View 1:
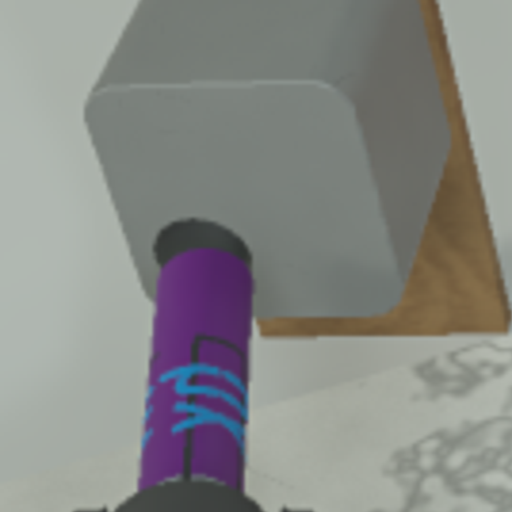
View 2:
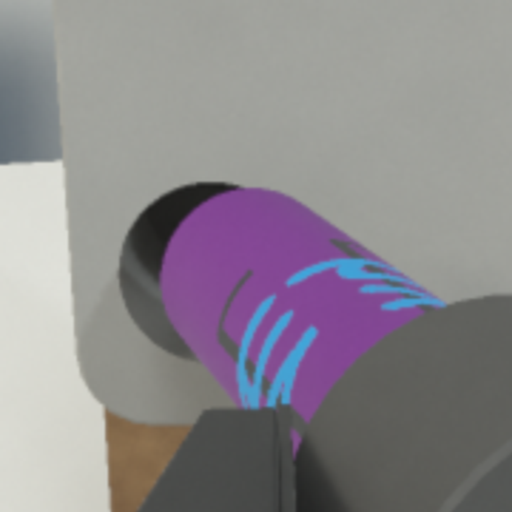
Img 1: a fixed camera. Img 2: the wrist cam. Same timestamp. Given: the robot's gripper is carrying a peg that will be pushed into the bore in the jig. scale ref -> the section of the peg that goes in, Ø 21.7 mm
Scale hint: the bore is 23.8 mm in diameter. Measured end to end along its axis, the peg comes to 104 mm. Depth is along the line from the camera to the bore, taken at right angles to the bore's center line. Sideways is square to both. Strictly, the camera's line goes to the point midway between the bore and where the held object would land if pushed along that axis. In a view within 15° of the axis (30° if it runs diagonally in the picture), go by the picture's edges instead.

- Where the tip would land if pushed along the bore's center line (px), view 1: (218, 248)
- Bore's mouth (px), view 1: (203, 256)
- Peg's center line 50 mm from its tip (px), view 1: (195, 435)
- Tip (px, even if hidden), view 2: (245, 273)
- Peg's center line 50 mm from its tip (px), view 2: (374, 394)
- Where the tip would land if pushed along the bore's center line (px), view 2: (246, 254)
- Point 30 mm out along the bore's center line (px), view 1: (163, 348)
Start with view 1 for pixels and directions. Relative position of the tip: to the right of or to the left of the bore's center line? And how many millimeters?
Right, 2.6 mm
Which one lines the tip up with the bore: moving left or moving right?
Left
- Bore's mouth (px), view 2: (211, 274)
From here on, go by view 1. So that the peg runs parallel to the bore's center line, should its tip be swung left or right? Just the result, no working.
Right
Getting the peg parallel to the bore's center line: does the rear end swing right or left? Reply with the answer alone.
Left
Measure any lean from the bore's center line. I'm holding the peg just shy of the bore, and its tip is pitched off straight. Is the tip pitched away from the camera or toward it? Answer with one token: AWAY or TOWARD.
AWAY
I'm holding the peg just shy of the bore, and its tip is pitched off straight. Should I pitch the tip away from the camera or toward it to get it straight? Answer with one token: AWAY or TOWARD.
TOWARD
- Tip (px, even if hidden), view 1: (205, 279)
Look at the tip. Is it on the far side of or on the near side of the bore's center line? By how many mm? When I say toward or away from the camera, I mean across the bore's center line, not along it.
Near side, 4.4 mm
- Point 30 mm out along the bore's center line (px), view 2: (204, 339)
